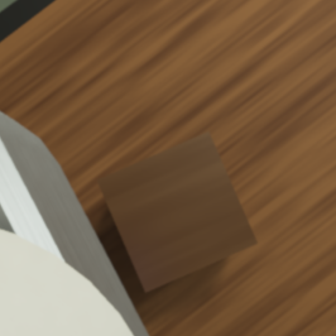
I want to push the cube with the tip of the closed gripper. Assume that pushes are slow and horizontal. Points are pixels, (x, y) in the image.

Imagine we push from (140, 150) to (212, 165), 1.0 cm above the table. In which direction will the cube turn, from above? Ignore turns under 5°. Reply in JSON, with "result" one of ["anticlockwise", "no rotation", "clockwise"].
{"result": "clockwise"}
